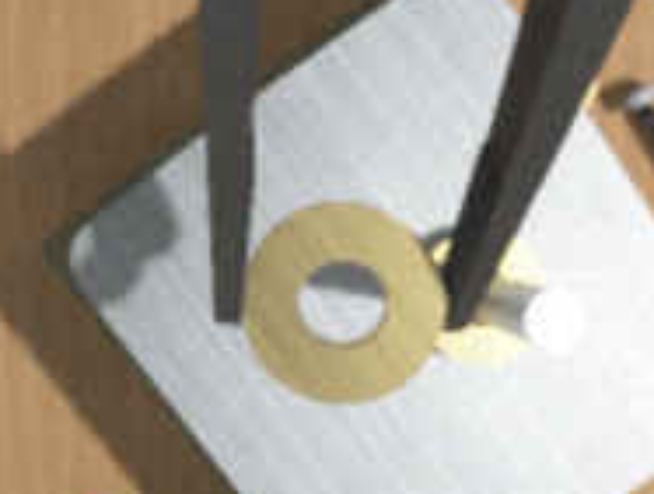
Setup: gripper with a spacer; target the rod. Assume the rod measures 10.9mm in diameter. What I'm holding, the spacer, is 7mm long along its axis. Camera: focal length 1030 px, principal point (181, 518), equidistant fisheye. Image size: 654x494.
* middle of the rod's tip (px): (556, 321)
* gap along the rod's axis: 13.5 mm
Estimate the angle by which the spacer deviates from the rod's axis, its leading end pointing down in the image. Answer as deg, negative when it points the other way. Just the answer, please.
-5
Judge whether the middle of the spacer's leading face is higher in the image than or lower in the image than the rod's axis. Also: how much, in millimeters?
higher, 3.3 mm
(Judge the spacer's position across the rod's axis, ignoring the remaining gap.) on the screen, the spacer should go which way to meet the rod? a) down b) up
a
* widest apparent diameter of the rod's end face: 64 px
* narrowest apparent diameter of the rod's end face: 59 px
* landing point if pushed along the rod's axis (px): (333, 292)
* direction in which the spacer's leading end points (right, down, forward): [0.10, -0.36, 0.93]
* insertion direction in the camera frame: [0.05, -0.28, 0.96]
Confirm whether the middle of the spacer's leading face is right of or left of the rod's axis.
left
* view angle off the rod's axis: 18°
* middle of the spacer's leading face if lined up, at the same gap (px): (581, 330)
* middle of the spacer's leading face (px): (341, 298)
